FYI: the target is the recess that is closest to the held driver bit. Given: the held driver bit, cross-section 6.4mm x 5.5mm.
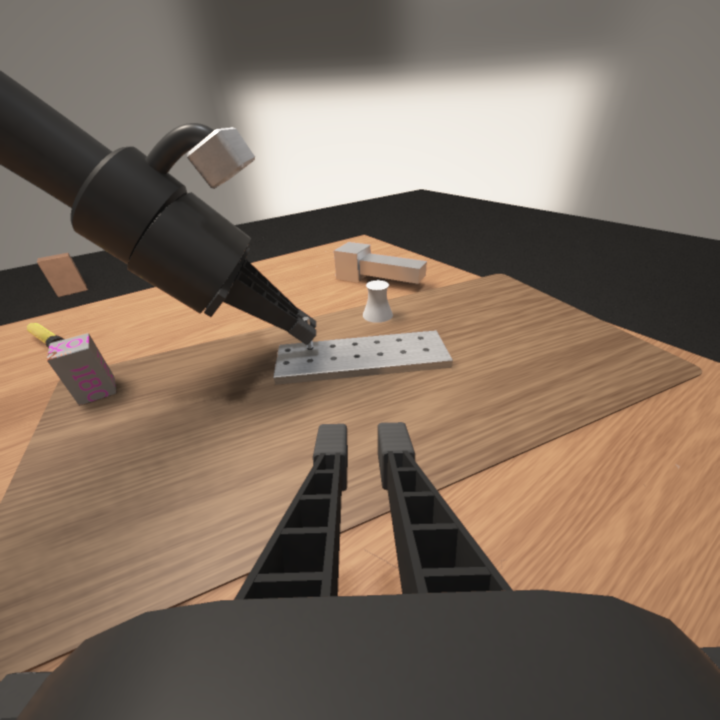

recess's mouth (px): [310, 348]
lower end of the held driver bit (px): [310, 347]
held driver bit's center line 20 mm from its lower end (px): [307, 328]
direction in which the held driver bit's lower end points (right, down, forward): [0.04, 0.81, 0.59]
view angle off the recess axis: 57°
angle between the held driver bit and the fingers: 44°
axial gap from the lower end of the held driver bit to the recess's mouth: 1 mm
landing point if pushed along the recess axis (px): [310, 348]
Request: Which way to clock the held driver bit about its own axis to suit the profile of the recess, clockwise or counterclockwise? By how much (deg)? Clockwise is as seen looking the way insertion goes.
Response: Can't tell exactly from this view: somewhere between 49° clockwise and 14° counterclockwise. A closer look or another angle would help.
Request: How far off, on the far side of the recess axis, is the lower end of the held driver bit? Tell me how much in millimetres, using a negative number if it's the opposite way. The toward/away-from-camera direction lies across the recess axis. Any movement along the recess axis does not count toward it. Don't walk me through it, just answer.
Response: 0
